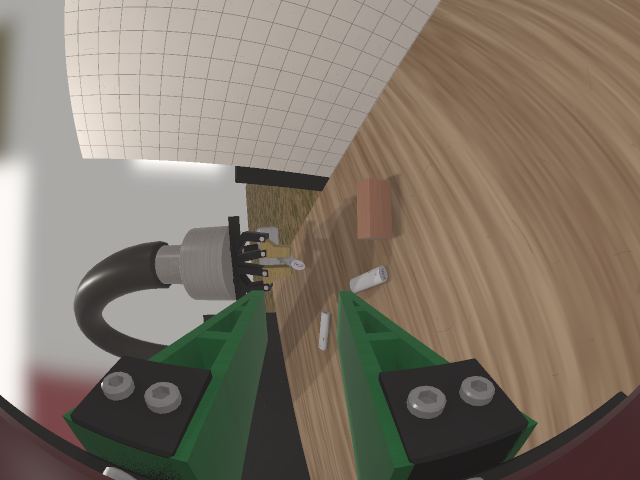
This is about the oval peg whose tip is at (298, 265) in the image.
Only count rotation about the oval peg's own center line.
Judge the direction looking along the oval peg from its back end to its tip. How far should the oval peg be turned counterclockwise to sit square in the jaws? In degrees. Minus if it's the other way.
-24.1
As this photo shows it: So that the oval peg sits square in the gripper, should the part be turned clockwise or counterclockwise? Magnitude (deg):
counterclockwise, 24.1°
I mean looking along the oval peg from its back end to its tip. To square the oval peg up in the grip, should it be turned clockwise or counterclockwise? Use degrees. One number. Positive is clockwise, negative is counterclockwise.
+24.1
